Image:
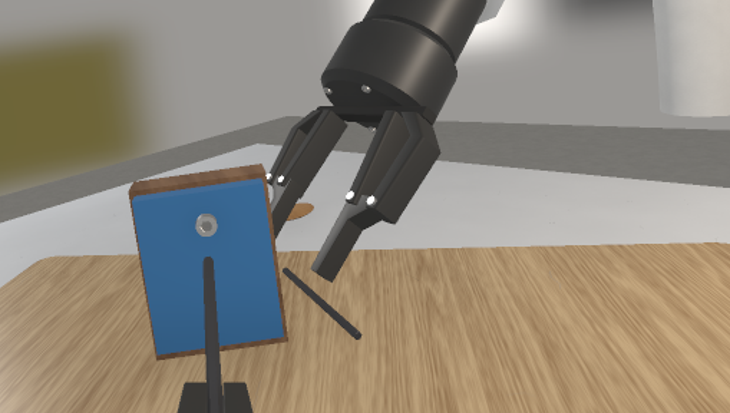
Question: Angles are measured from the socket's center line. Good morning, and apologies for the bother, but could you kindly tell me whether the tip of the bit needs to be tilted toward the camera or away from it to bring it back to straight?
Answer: Away

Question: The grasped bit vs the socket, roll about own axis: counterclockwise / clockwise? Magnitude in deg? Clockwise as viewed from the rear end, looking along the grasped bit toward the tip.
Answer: Can't tell exactly from this view: probably between 5 deg clockwise and 31 deg counterclockwise. I'd look again from closer, or from another side.

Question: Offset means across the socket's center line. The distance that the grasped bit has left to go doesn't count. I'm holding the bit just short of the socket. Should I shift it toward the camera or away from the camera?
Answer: I should shift it toward the camera.

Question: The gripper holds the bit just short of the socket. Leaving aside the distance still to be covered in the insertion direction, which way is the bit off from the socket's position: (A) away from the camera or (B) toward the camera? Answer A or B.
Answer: A

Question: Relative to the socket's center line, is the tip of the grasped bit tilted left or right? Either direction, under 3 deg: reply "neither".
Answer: neither

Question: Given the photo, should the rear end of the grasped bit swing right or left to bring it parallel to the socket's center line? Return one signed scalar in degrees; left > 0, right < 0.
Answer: 1
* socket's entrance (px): (206, 226)
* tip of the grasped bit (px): (208, 260)
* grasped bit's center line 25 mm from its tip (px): (209, 296)
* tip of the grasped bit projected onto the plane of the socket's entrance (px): (207, 240)
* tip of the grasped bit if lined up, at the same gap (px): (206, 245)
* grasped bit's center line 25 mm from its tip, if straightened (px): (208, 290)
